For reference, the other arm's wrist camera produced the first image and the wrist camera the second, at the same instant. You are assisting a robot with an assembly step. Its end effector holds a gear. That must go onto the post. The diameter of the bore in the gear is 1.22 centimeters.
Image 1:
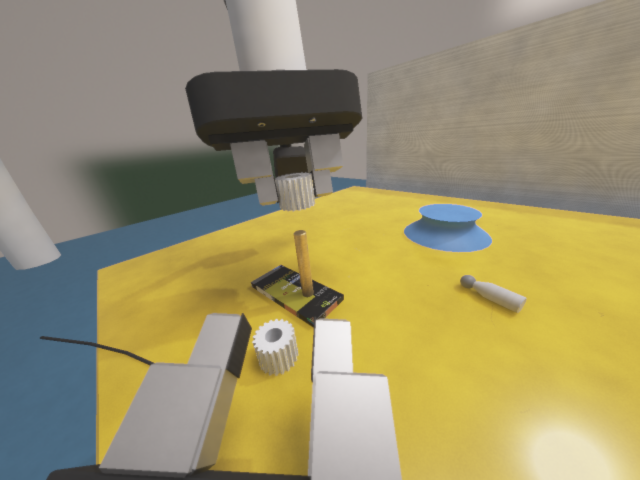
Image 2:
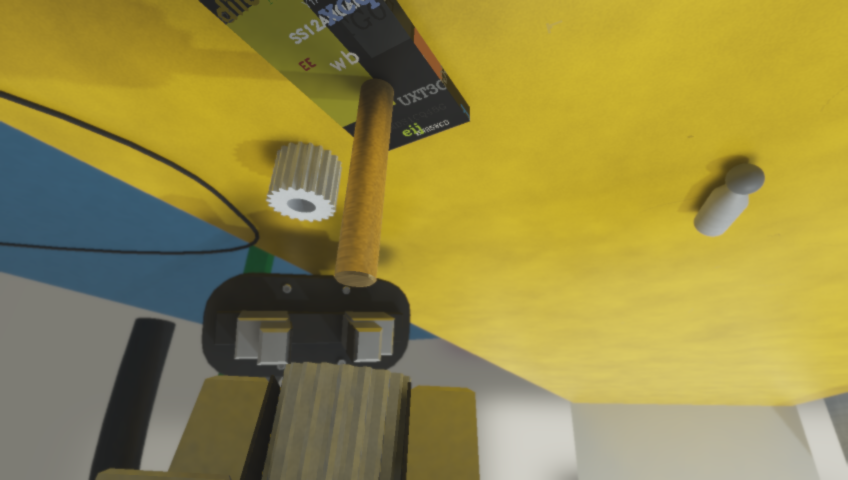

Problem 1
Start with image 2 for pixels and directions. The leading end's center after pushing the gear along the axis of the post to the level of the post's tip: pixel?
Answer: (359, 279)
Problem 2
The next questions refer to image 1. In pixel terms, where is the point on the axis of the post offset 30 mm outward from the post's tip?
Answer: (295, 197)
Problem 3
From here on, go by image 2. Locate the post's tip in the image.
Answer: (355, 280)
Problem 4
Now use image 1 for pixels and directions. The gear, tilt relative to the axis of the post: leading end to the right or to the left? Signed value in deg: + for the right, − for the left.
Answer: 2
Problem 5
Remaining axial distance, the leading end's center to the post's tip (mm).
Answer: 22.8 mm
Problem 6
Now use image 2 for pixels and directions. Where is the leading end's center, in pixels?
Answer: (349, 372)
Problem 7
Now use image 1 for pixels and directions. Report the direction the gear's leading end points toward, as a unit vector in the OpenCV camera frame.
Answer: [0.12, 0.89, 0.44]
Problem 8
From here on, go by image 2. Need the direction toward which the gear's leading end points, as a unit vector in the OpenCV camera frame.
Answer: [0.08, -0.90, 0.43]
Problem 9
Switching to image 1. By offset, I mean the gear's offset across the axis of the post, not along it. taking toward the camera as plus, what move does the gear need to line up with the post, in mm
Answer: +1.8 mm
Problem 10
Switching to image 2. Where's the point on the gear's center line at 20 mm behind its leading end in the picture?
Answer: (334, 472)
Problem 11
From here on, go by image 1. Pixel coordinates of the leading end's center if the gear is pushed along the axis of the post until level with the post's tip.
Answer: (301, 231)
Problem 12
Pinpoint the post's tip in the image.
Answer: (299, 232)
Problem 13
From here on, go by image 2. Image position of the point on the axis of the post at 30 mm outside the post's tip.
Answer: (340, 406)
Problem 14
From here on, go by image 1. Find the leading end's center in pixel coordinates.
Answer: (297, 205)
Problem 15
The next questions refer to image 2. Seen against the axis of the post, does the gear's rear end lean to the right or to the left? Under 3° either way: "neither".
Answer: neither
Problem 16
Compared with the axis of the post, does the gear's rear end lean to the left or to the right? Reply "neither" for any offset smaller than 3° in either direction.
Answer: neither
